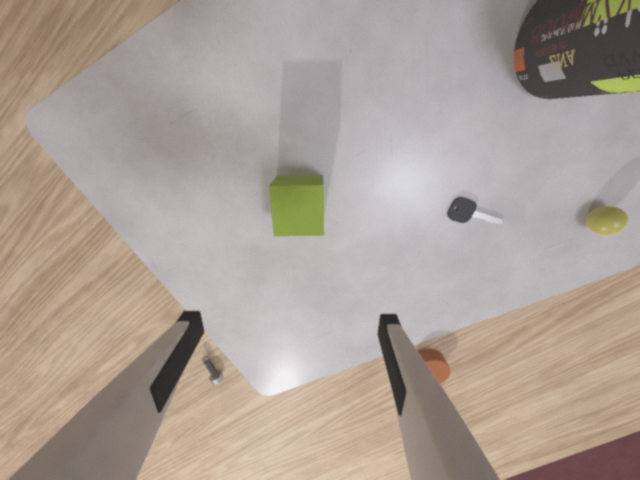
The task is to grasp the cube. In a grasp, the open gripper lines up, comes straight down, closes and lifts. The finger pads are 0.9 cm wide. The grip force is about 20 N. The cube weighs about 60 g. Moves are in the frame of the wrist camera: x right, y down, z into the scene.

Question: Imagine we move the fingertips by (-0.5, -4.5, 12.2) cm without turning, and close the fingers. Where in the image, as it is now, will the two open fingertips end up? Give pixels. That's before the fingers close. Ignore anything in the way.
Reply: (259, 225) and (341, 226)

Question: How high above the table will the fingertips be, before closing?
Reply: 2.4 cm

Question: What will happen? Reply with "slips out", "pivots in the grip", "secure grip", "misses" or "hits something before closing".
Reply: secure grip

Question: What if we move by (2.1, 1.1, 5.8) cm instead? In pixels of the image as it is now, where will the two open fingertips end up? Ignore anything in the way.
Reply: (278, 310) and (391, 312)

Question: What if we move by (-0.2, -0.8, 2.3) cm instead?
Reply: (219, 290) and (363, 293)

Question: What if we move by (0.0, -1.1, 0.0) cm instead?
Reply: (203, 295) and (378, 297)

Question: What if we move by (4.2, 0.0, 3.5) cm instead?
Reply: (311, 301) and (443, 303)
